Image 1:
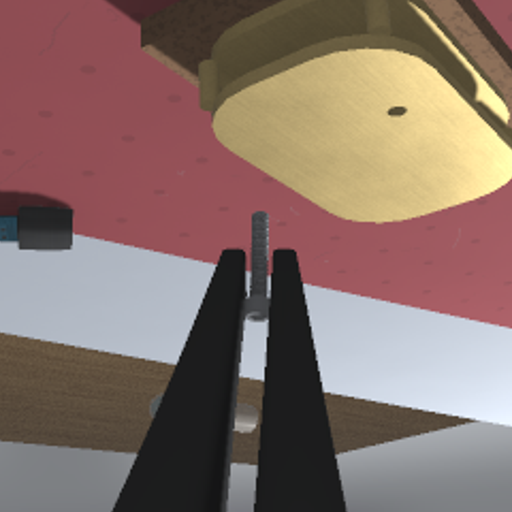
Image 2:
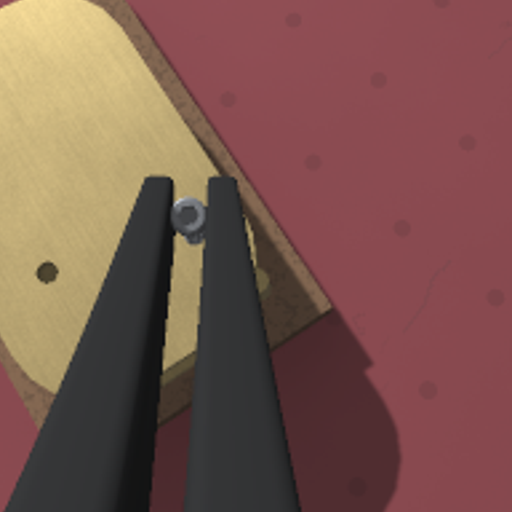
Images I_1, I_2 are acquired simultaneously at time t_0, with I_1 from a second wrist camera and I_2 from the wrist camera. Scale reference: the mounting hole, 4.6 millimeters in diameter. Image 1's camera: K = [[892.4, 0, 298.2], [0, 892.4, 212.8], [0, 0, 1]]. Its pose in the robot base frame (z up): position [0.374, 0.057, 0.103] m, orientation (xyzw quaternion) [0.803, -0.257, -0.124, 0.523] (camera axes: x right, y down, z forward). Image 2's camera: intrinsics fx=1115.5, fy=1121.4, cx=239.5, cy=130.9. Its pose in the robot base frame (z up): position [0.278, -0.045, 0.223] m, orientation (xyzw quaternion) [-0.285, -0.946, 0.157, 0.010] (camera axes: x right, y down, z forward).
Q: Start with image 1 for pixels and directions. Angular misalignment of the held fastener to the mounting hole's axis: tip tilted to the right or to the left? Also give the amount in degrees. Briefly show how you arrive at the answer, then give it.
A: Tip at (260, 214)
20 mm back along its center line: (258, 296)
If it were straight, that would be at (265, 298)
The difference has a component of 5.9 px to the left
At about 4.63 px/mm, that's 5.9 / 4.63 = 1.3 mm
Its tail end leans asin(1.3 / 20) = 4° that way, so its tip points to the right
So: 4° right

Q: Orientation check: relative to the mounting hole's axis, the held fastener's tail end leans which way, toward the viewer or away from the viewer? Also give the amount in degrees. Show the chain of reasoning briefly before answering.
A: Tip at (260, 214)
20 mm back along its center line: (258, 296)
If it were straight, that would be at (265, 298)
The difference has a component of 2.7 px toward the viewer
At about 1.63 px/mm, that's 2.7 / 1.63 = 1.7 mm
Its tail end leans asin(1.7 / 20) = 5° that way, so its tip points away from the viewer
So: 5° toward

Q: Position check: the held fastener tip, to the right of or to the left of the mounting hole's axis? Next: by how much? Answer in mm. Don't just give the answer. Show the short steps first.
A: Tip at (260, 214), mounting hole at (397, 111)
Gap along the axis ≈ 23.6 mm
Pushed straight in, it lands at (255, 124)
Its miss has a component of 142.4 px to the left
Scale that way ≈ 4.24 px/mm
Offset = 142.4 / 4.24 = 33.6 mm
So: 33.6 mm left
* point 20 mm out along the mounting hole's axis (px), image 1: (407, 187)
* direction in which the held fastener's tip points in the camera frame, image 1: [0.00, -0.87, 0.49]
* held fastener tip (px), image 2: (194, 235)
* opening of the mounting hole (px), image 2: (47, 272)
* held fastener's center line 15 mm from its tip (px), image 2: (190, 223)
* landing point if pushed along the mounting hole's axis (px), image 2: (206, 259)
